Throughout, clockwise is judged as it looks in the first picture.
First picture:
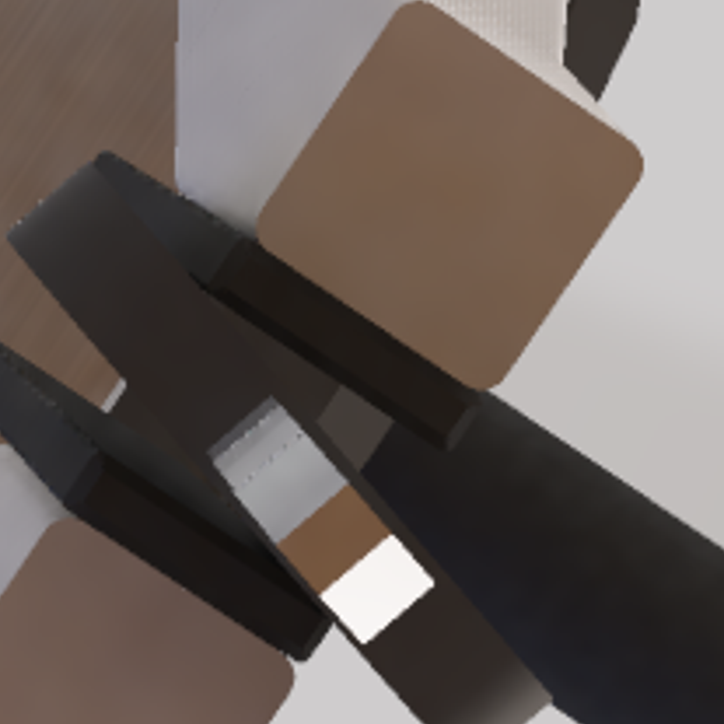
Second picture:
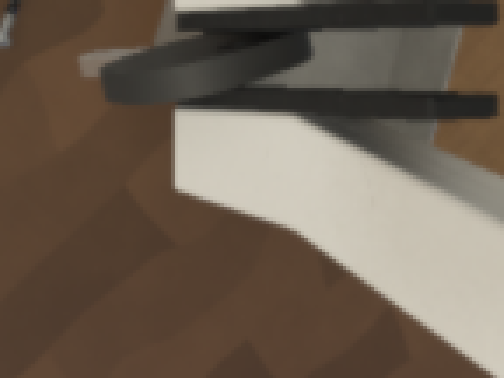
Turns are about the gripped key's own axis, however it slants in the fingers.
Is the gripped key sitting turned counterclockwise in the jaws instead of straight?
no
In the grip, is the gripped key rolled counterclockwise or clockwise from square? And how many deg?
clockwise, 15.1 degrees
